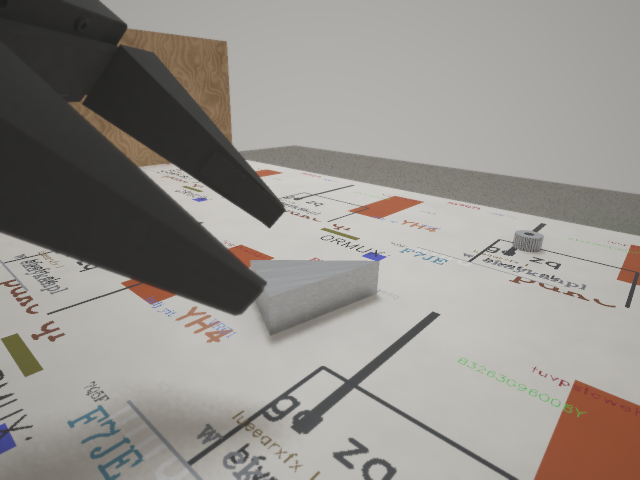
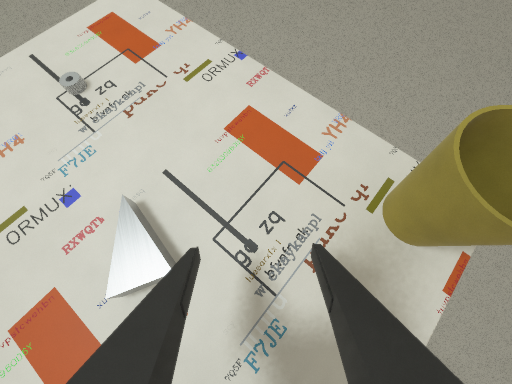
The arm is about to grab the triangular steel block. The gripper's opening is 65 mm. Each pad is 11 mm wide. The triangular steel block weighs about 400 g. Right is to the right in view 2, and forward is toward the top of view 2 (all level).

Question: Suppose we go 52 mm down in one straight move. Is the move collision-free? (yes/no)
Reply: yes
